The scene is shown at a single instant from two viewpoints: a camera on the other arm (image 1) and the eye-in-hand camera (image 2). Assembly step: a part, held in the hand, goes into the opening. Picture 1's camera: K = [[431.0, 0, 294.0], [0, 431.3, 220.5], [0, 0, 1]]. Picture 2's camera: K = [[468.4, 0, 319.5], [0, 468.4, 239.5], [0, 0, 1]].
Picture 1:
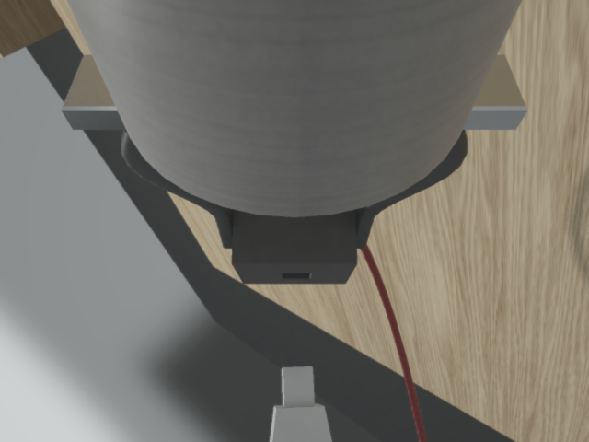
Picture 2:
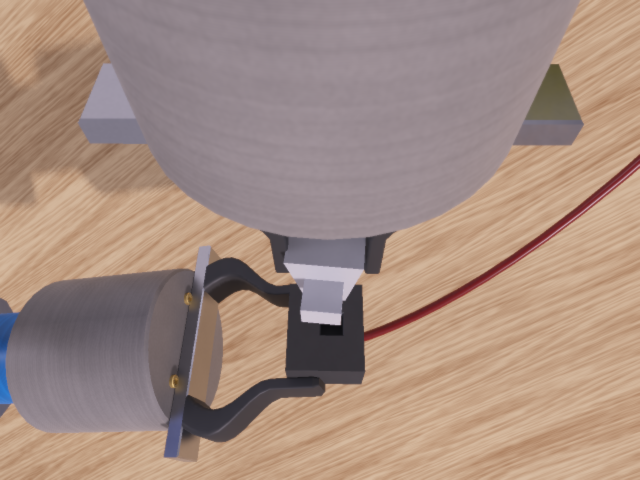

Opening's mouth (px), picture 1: (296, 276)
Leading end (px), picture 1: (296, 367)
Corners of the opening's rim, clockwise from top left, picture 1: (282, 273), (310, 273), (309, 279), (283, 279)
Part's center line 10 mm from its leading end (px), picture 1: (298, 406)
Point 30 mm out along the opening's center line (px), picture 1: (296, 383)
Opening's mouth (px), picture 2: (331, 323)
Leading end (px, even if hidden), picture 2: (327, 294)
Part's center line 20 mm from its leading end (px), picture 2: (327, 263)
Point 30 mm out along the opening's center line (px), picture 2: (333, 289)
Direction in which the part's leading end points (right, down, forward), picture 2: [0.01, 0.54, 0.84]
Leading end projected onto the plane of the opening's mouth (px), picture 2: (326, 323)
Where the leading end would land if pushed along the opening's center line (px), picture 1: (296, 275)
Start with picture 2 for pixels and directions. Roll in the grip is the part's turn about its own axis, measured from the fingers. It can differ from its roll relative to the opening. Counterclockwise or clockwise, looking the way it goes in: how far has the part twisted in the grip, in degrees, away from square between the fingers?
clockwise, 5 degrees
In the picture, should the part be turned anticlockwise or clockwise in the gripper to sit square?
anticlockwise
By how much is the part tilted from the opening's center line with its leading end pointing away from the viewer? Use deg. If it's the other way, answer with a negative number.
-2
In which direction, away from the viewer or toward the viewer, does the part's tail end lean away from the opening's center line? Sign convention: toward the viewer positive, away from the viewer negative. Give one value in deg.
-2
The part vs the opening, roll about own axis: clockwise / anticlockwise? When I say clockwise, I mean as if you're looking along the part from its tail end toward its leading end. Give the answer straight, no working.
Clockwise
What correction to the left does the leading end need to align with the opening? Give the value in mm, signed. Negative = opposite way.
-2
